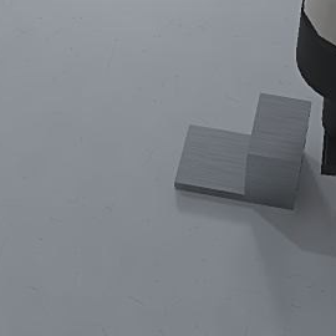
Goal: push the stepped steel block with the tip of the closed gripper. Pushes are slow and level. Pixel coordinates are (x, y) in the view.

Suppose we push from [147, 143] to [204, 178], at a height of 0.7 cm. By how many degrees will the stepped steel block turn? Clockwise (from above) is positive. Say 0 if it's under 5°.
-13

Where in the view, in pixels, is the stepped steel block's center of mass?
[265, 154]

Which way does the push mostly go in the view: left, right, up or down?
right
